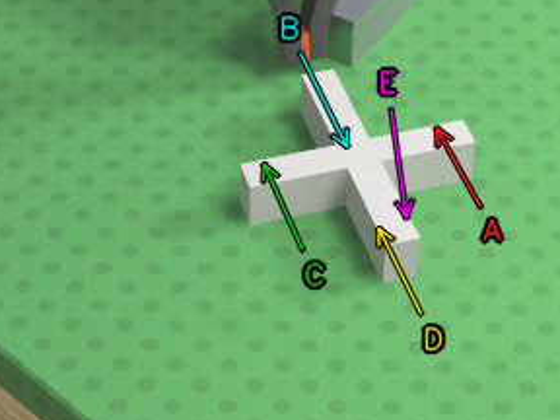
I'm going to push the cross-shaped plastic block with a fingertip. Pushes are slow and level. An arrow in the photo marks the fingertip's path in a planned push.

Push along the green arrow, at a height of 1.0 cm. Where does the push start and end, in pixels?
From (302, 250) to (264, 164)

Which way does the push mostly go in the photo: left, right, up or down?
up

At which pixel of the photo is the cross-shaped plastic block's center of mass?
(357, 172)

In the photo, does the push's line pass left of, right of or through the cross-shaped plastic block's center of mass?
Left of it

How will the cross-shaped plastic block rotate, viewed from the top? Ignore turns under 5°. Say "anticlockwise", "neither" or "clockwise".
clockwise
